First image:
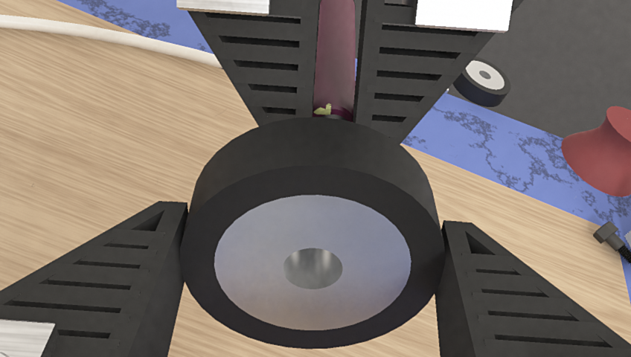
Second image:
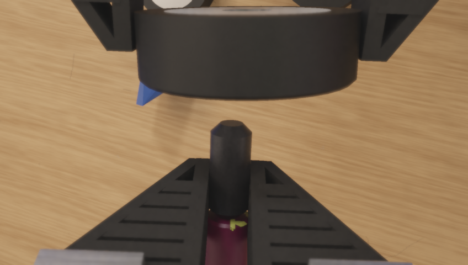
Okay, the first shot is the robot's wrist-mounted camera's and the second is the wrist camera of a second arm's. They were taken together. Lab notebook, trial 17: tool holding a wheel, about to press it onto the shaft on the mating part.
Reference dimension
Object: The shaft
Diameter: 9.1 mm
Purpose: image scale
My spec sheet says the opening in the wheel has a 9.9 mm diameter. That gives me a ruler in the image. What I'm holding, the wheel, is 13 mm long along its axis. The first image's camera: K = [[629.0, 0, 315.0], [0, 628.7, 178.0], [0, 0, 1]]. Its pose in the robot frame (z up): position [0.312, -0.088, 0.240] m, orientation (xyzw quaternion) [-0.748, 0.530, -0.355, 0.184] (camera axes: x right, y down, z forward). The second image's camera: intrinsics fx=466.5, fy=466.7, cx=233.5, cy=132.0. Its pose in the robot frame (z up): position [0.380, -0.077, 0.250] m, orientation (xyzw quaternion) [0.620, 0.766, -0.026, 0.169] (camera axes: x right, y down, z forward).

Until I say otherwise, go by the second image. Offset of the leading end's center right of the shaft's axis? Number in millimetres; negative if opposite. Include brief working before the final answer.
Leading end at (247, 77), shaft at (231, 122)
Gap along the axis ≈ 10.5 mm
Pushed straight on, it lands at (244, 126)
Its miss has a component of 13.2 px right
Scale that way ≈ 4.71 px/mm
Offset = 13.2 / 4.71 = 2.8 mm
So: 2.8
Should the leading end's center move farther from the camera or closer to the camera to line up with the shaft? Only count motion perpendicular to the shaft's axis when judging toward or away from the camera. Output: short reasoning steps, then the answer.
The second image: leading end at (247, 77), shaft at (231, 122)
The first image: leading end at (312, 215), shaft at (329, 189)
Let g be the gap along the axis, d the offset away from the second image's camera, and s the offset to the right in the second image
s ≈ 2.8 mm
In the second image it looks 9.4 mm out along the axis: 0.96 g + 0.28 d = 9.4
In the first image it looks 4.8 mm out along the axis: 0.64 g + 0.77 d - 0.04 s = 4.8
Solving: g = 10.5 mm, d = -2.3 mm
So: farther
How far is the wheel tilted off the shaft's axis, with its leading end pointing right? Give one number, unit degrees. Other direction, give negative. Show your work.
Leading end at (247, 77)
10 mm back along its center line: (247, 27)
If it were straight, that would be at (249, 27)
The difference has a component of 2.3 px left
At about 5.07 px/mm, that's 2.3 / 5.07 = 0.5 mm
Its rear end leans asin(0.5 / 10) = 3° that way, so its leading end points right
So: 3
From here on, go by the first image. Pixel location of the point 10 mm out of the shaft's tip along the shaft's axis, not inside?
(327, 224)
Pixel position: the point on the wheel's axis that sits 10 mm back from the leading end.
(312, 255)
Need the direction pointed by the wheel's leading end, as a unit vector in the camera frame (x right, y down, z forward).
[0.00, -0.63, 0.78]
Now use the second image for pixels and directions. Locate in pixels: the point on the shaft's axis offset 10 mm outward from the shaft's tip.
(233, 76)
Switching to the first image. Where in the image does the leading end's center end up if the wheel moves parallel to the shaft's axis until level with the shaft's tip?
(315, 178)
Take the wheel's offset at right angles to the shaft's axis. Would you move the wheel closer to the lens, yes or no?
No
